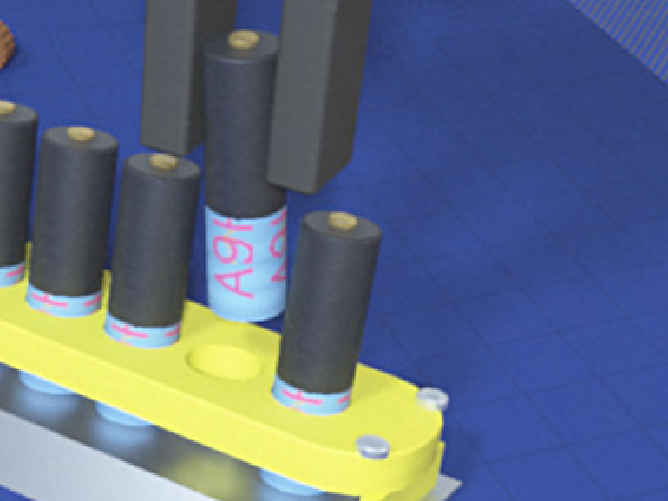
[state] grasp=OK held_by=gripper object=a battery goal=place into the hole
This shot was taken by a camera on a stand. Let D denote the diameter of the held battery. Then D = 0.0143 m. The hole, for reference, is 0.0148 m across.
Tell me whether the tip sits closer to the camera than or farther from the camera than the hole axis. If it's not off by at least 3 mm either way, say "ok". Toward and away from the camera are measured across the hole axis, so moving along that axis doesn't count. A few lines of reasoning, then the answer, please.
Tip at (247, 303), hole at (224, 362)
Gap along the axis ≈ 11.7 mm
Pushed straight in, it lands at (238, 360)
Its miss has a component of 4.5 px farther from the camera
Scale that way ≈ 2.28 px/mm
Offset = 4.5 / 2.28 = 2.0 mm
Final answer: ok
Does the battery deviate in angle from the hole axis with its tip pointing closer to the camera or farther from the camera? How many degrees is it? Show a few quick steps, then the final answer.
If it were straight, the battery would be seen about 67° from end-on
It's seen about 60° from end-on
Its back end leans 67 - 60 = 7° closer to the camera, so its tip points farther from the camera
Final answer: Farther, 7°
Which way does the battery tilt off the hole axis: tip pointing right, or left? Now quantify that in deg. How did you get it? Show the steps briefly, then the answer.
Tip at (247, 303)
50 mm back along its center line: (243, 43)
If it were straight, that would be at (289, 35)
The difference has a component of 44.0 px left
At about 5.96 px/mm, that's 44.0 / 5.96 = 7.4 mm
Its back end leans asin(7.4 / 50) = 9° that way, so its tip points right
Final answer: Right, 9°
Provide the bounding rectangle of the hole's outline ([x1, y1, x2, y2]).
[185, 345, 263, 380]
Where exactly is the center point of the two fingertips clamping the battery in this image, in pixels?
(245, 155)
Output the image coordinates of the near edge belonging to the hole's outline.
(222, 379)
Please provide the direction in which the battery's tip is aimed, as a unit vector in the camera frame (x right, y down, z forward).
[0.00, 0.84, 0.54]
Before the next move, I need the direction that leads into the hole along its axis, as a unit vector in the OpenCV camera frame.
[-0.16, 0.89, 0.42]
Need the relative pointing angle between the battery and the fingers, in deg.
5°
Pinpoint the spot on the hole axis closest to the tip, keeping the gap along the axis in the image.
(233, 305)
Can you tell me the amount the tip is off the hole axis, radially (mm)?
3.1 mm
